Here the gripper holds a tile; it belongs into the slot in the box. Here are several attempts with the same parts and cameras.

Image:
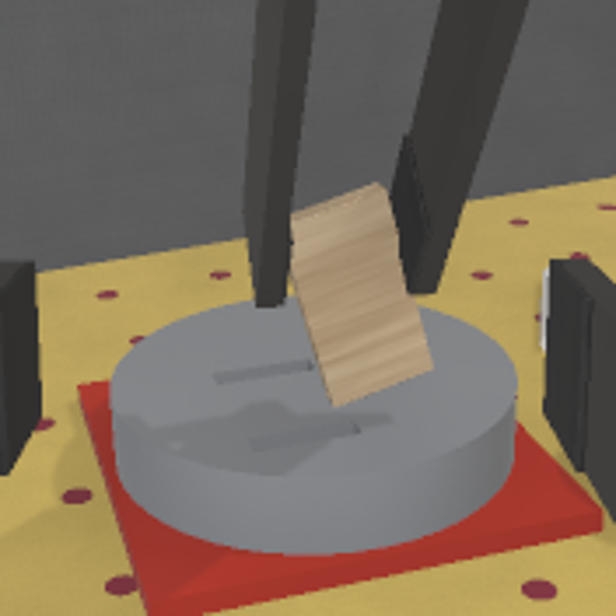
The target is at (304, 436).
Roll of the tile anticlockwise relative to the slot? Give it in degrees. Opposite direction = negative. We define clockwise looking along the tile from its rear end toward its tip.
-1

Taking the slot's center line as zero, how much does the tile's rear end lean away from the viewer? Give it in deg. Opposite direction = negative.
-3

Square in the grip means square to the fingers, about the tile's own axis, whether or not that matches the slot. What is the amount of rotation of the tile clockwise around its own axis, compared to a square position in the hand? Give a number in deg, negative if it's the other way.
-7
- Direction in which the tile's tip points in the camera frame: [0.26, 0.88, 0.41]

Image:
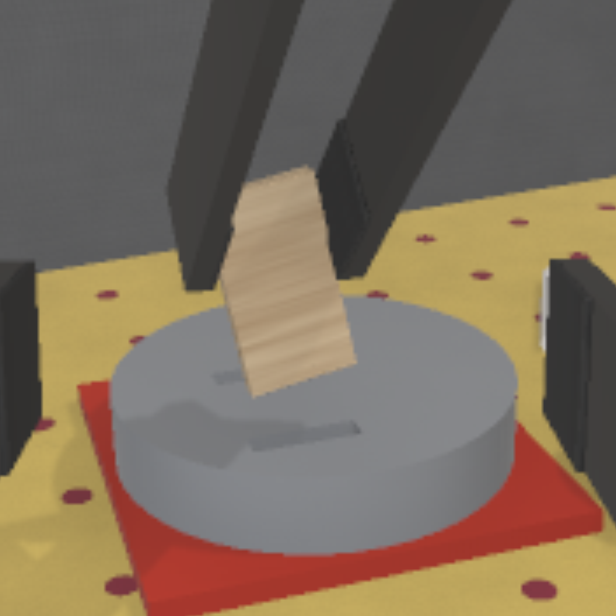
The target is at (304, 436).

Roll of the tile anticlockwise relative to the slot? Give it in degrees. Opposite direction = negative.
0

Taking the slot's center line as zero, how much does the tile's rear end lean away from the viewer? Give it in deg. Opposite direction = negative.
3

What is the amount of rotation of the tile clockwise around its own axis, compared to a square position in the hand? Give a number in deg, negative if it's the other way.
1
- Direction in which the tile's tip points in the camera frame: [0.21, 0.93, 0.32]

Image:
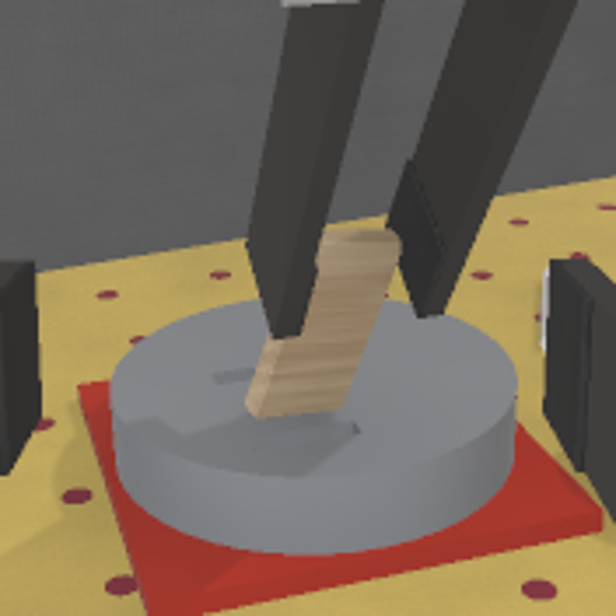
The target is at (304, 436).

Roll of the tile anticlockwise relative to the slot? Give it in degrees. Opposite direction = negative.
18

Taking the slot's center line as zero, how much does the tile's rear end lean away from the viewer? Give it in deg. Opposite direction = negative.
-4

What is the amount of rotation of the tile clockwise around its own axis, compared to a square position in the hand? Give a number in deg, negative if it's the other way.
-16
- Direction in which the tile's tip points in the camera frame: [-0.31, 0.86, 0.41]

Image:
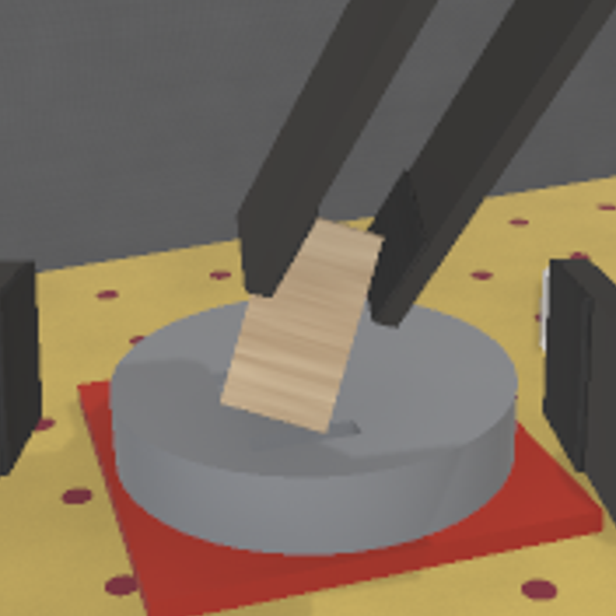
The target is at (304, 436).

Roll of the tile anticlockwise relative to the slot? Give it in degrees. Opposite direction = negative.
-22

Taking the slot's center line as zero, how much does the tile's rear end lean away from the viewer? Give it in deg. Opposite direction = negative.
16

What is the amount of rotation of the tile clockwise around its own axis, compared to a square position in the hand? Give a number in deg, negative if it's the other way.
22
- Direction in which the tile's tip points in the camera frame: [-0.28, 0.96, 0.09]

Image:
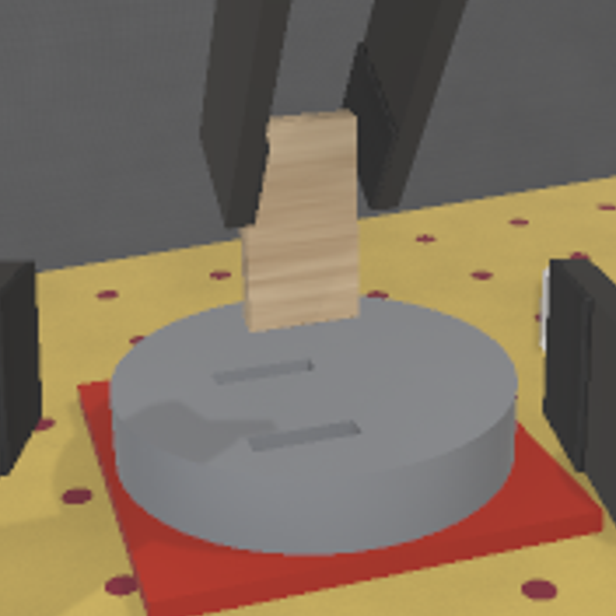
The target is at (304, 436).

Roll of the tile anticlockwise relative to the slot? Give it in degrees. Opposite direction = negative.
0

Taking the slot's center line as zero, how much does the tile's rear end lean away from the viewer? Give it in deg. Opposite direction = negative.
0

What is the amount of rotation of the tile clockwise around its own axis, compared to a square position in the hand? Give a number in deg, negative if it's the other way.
0
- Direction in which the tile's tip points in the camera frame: [0.01, 0.93, 0.37]
